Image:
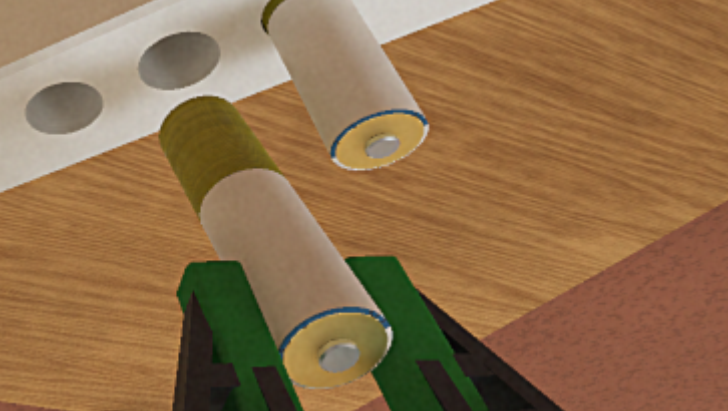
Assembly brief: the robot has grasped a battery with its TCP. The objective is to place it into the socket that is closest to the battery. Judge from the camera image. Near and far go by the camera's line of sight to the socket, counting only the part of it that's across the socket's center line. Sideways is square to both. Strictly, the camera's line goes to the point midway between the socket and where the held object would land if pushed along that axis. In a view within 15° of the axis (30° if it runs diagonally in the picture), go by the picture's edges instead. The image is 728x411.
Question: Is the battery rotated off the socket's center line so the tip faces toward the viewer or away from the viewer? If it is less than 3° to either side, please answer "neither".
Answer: away
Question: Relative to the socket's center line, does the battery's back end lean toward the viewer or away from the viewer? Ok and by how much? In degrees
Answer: 14° toward
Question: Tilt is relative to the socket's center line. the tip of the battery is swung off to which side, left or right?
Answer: left
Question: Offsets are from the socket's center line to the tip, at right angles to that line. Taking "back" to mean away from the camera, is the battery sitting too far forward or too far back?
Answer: too far back
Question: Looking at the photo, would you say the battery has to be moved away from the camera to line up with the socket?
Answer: No
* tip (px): (198, 129)
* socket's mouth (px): (178, 61)
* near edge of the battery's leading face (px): (185, 98)
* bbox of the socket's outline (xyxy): [137, 31, 220, 90]
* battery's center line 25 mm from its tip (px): (255, 221)
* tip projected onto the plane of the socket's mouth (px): (175, 66)
